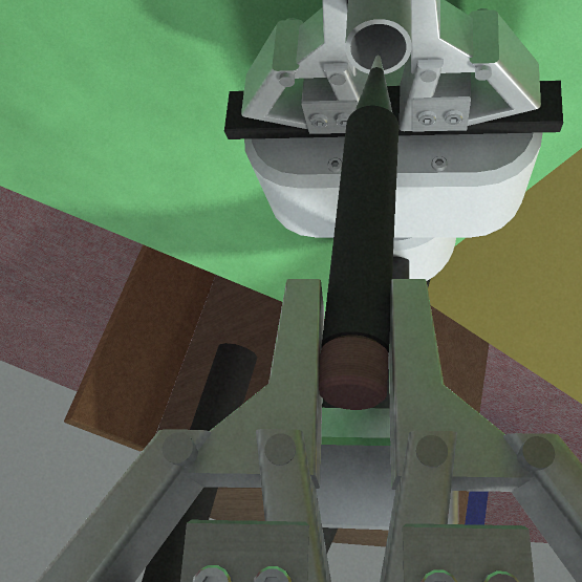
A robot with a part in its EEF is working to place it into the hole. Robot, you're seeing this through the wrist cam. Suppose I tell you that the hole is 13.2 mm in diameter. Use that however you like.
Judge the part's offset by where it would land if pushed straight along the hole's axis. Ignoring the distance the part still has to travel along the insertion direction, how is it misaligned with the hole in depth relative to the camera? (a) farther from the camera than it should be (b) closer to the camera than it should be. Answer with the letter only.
a
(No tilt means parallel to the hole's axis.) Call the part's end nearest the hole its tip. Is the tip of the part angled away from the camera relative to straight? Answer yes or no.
yes
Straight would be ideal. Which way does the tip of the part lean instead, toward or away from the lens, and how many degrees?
Away from the lens, 5°
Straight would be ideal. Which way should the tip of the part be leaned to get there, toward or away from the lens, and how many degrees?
Toward the lens, 5°
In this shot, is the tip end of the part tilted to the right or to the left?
It's tilted to the right.
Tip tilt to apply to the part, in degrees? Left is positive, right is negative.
+2°
